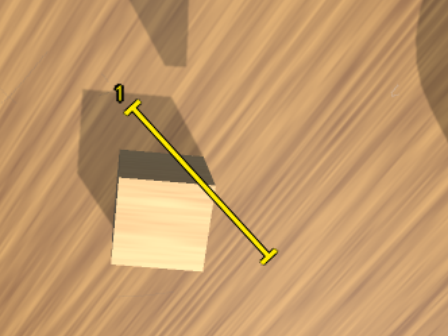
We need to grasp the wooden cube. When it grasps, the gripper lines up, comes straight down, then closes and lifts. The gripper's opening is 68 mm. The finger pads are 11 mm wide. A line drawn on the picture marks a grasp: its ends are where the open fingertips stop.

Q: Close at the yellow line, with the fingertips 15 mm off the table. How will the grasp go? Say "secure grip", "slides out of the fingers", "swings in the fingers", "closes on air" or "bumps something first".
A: slides out of the fingers
